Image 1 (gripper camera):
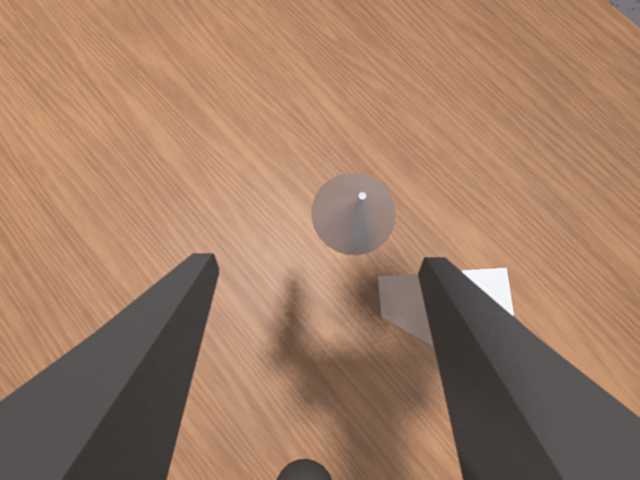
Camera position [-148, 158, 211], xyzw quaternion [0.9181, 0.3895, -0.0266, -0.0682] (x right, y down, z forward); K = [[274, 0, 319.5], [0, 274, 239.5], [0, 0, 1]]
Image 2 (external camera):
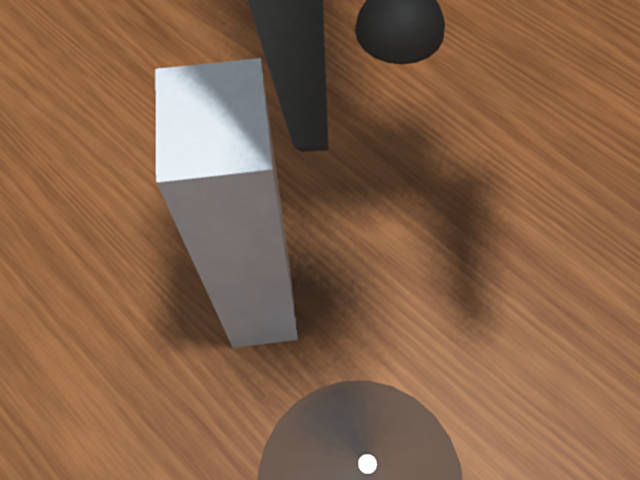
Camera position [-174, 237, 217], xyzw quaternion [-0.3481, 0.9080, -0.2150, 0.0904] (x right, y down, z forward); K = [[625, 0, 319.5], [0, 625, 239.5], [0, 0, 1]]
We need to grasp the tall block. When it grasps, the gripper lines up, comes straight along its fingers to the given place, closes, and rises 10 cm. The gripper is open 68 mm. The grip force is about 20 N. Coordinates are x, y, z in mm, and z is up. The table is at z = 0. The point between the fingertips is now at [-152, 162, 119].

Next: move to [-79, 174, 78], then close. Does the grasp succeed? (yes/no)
no
